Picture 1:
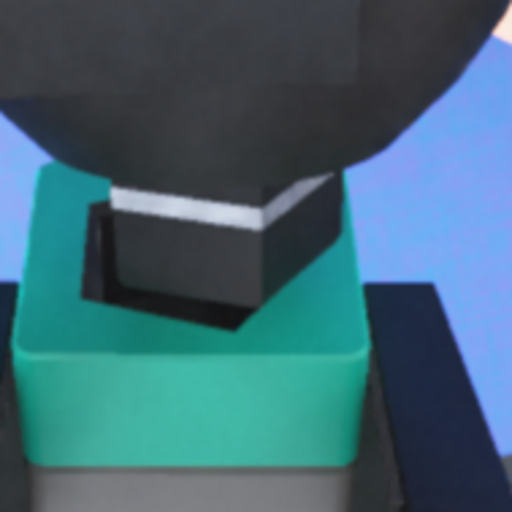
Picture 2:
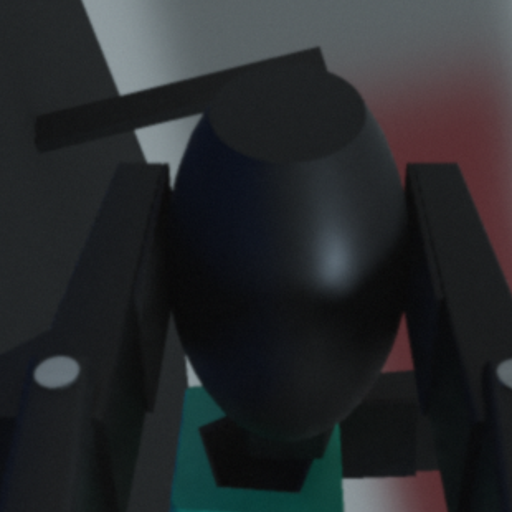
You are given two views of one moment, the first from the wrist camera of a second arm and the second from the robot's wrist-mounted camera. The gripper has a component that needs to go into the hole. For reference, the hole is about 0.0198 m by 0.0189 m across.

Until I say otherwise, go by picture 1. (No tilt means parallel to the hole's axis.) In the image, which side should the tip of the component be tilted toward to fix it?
Left
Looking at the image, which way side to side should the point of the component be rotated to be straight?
Left
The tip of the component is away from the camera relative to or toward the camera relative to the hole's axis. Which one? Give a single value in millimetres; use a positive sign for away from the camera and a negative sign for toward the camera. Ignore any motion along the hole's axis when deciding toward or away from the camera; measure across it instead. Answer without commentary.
-4.3
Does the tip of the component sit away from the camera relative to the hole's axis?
No
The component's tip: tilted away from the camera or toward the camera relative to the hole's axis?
Toward
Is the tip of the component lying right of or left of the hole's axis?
Right
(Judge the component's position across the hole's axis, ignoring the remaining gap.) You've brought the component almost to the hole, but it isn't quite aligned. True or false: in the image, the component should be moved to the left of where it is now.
True
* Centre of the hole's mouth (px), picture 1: [191, 249]
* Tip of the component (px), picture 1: [220, 246]
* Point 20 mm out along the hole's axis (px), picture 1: [191, 49]
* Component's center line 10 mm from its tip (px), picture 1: [217, 140]
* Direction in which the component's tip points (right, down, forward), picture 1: [0.03, 0.80, 0.60]
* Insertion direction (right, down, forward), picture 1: [0.00, 0.74, 0.67]
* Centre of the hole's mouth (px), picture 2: [259, 447]
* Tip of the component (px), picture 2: [286, 423]
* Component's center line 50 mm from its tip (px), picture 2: [287, 174]
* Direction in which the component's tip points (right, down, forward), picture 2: [0.01, 0.83, 0.56]
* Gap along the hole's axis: 3.8 mm
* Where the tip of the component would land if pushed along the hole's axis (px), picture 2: [284, 439]
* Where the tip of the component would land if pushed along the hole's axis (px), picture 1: [219, 280]
